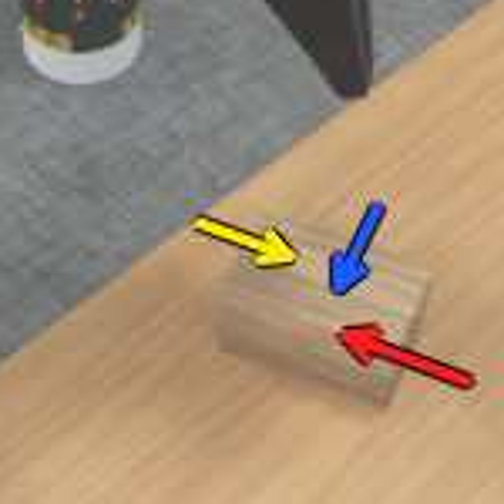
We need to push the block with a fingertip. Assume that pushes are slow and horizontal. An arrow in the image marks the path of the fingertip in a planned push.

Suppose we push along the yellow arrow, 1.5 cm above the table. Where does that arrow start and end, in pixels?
From (199, 223) to (289, 256)

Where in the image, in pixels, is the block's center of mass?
(324, 309)

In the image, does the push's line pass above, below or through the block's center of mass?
Above it

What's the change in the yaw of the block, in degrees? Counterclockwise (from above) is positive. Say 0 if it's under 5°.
-8
